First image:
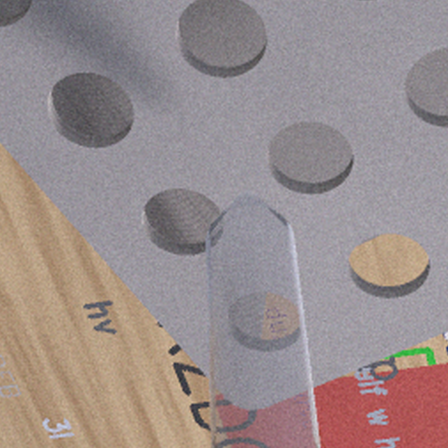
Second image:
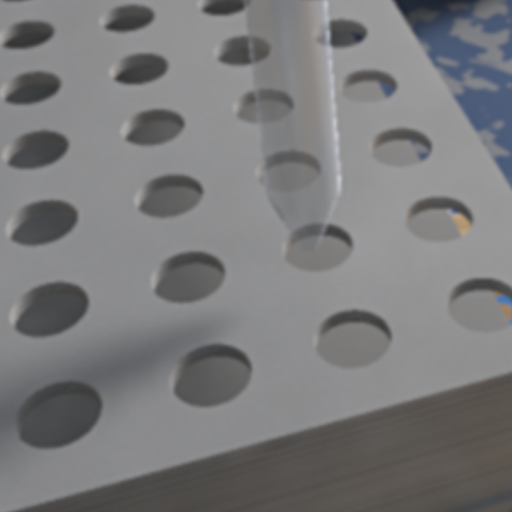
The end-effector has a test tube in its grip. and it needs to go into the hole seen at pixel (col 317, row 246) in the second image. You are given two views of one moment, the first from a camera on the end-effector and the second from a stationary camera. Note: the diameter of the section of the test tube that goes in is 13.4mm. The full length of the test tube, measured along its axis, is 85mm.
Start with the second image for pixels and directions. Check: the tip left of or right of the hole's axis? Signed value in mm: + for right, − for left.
-1.6

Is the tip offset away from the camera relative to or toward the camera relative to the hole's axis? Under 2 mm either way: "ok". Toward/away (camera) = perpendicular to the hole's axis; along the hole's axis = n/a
toward

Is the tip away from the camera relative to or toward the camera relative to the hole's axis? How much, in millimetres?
toward, 9.5 mm

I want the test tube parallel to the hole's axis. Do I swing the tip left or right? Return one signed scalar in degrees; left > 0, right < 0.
0

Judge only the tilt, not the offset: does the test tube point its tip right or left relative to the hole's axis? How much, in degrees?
0°

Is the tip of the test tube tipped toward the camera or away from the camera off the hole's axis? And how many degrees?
toward, 8°
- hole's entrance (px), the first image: [309, 158]
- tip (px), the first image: [246, 200]
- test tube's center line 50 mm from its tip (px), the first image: [262, 410]
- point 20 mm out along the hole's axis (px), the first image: [303, 233]
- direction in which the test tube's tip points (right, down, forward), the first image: [-0.04, -0.58, 0.82]
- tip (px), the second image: [309, 245]
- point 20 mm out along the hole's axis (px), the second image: [311, 167]
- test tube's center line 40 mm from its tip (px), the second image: [290, 49]
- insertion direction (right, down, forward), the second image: [-0.01, 0.81, 0.58]
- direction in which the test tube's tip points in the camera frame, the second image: [0.02, 0.88, 0.47]
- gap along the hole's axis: 9.3 mm
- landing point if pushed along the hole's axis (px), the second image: [312, 281]
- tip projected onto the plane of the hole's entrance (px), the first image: [251, 167]

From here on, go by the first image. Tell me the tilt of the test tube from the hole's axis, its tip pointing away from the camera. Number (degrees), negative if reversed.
4

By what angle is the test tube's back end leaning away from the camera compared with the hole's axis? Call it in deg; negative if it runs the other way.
-4
